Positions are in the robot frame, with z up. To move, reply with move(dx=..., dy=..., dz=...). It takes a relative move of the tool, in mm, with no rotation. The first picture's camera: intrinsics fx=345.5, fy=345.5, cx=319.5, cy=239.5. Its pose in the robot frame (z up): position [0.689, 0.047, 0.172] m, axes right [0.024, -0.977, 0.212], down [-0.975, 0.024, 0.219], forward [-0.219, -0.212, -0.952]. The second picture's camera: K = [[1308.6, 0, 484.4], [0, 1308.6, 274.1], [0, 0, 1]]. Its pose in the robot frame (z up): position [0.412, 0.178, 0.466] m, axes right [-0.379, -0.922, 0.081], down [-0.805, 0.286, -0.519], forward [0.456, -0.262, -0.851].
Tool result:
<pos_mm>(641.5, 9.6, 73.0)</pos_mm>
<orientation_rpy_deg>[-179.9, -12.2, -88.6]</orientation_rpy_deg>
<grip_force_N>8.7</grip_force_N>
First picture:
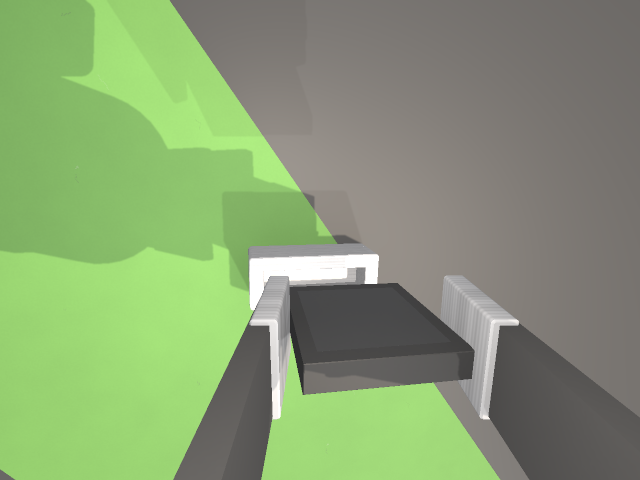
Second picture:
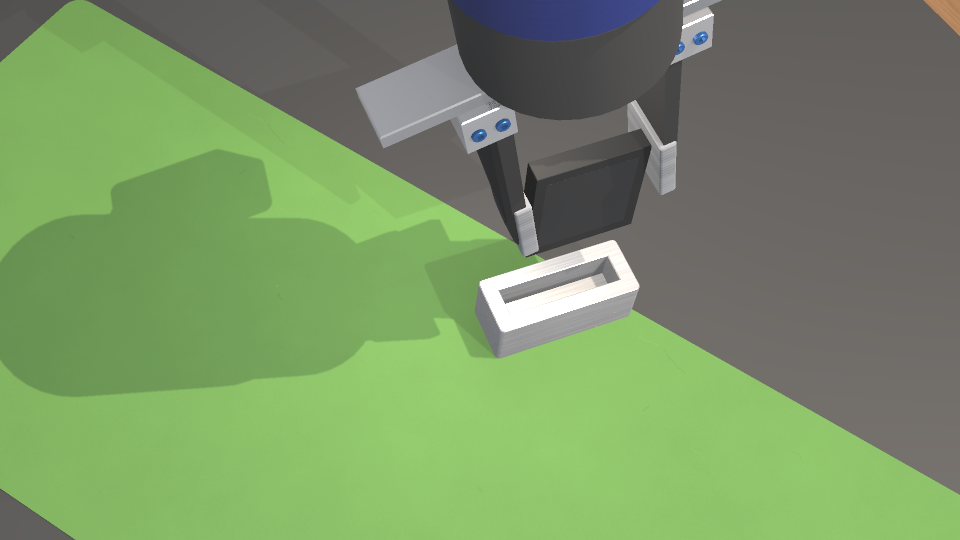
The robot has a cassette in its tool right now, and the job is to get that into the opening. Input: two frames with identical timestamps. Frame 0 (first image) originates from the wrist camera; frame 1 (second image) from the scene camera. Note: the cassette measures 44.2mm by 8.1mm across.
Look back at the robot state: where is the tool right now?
(641.5, 9.6, 73.0)
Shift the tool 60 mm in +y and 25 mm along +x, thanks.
move(dx=25.0, dy=60.0, dz=0.0)
